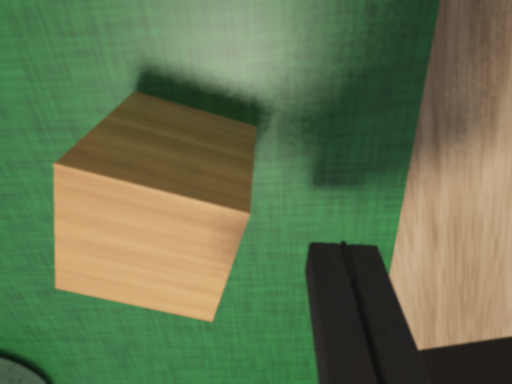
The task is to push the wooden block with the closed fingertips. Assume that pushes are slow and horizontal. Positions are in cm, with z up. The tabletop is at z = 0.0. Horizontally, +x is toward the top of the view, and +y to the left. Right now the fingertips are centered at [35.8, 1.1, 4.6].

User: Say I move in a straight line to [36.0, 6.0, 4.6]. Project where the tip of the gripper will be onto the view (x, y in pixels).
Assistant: [208, 250]

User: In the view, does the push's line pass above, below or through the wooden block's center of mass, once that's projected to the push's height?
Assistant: Below it

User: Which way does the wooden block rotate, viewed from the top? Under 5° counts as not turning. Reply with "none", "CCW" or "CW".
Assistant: CW

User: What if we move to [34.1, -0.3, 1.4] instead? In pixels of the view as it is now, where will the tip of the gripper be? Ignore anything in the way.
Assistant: [354, 237]

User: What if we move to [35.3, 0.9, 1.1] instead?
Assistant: [329, 212]
